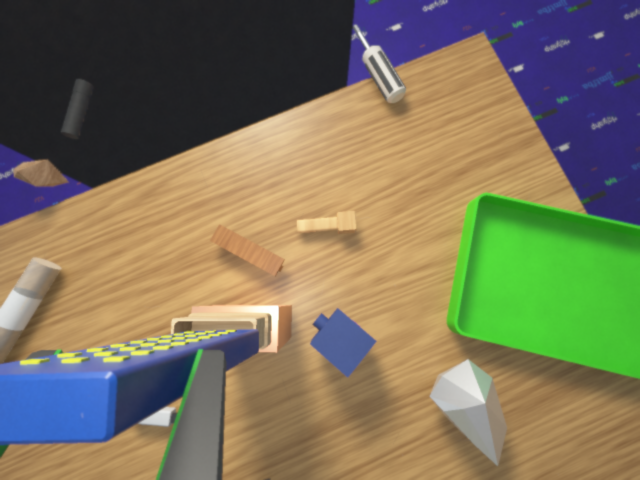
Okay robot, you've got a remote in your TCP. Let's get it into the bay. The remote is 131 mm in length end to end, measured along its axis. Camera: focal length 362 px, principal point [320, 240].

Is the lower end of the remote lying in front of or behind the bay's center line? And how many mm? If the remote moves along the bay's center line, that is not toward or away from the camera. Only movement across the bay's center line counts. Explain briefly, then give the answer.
Tip at [221, 342], bay at [213, 335]
Gap along the axis ≈ 1.0 mm
Pushed straight in, it lands at [221, 342]
Its miss has a component of 6.3 px toward the viewer
Scale that way ≈ 1.81 px/mm
Offset = 6.3 / 1.81 = 3.5 mm
So: In front, 3.5 mm
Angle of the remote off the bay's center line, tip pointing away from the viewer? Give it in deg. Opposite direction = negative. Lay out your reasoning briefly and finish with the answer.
If it were straight, the remote would be seen about 17° from end-on
It's seen about 19° from end-on
Its tail end leans 19 - 17 = 2° away from the viewer, so its tip points toward the viewer
So: -2
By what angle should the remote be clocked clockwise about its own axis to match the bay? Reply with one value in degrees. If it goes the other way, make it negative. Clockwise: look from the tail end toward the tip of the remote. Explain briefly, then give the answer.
Across its tip, its midline runs from [221, 353] to [221, 332]
Matched to the bay, that would run from [220, 353] to [221, 332]
So it's rolled about 2° anticlockwise
So: 2
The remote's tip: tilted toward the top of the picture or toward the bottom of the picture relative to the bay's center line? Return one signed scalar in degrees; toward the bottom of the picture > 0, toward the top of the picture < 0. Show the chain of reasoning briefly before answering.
Tip at [221, 342]
50 mm back along its center line: [182, 354]
If it were straight, that would be at [187, 355]
The difference has a component of 2.4 px toward the top of the picture
At about 2.43 px/mm, that's 2.4 / 2.43 = 1.0 mm
Its tail end leans asin(1.0 / 50) = 1° that way, so its tip points toward the bottom of the picture
So: 1
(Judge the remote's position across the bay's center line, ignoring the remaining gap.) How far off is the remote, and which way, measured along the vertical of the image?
5.2 mm toward the bottom
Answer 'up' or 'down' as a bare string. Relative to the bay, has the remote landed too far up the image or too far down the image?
down
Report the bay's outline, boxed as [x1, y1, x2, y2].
[172, 320, 253, 349]
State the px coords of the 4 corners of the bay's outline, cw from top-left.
[174, 320], [253, 321], [252, 349], [172, 349]
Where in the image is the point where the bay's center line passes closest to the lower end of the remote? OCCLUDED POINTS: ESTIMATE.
[212, 335]
